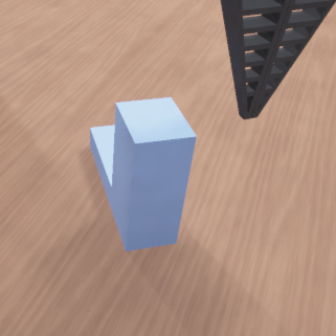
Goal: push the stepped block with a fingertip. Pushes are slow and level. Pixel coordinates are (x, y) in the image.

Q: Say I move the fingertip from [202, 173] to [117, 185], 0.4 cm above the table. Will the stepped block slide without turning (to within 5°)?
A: No

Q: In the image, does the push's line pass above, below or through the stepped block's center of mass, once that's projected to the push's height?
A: Above it

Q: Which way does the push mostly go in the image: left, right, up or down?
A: left
